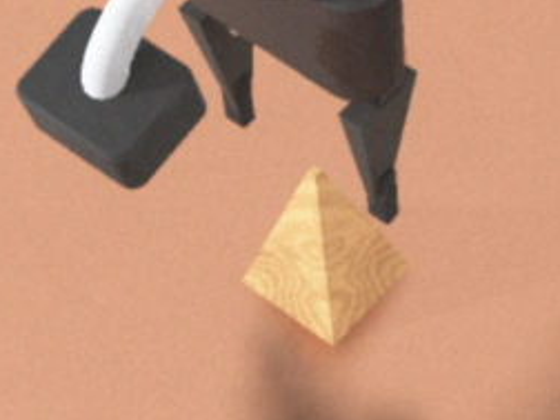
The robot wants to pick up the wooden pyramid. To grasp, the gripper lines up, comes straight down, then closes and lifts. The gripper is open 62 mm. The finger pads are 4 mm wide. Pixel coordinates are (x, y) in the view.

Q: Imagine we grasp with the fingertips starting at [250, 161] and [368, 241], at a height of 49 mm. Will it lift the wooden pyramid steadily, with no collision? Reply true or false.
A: true
